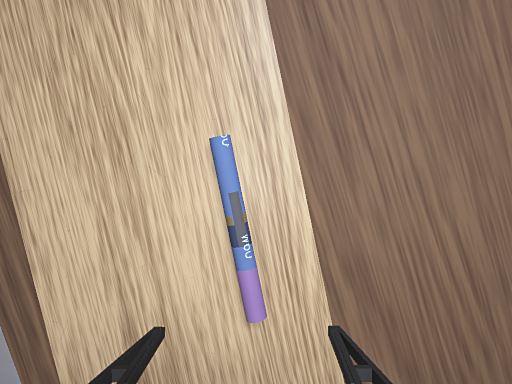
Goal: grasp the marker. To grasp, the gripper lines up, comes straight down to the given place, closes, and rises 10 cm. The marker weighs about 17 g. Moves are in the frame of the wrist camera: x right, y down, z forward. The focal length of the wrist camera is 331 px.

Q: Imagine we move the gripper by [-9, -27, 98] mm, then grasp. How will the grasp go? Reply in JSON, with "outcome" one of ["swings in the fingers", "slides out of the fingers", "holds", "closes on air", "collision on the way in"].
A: {"outcome": "closes on air"}

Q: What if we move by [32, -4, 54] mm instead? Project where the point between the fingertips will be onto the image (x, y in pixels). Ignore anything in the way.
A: [304, 284]

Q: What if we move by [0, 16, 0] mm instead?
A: [245, 369]

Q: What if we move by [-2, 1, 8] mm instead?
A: [241, 326]

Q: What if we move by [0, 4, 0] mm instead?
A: [245, 340]

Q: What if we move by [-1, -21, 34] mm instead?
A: [246, 262]

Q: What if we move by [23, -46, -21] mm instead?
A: [309, 222]
